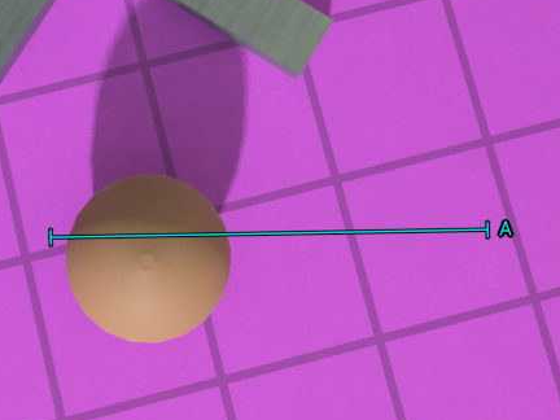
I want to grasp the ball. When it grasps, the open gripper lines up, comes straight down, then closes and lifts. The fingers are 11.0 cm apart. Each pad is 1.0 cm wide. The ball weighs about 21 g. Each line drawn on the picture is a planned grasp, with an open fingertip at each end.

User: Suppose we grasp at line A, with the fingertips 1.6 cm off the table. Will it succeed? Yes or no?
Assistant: Yes
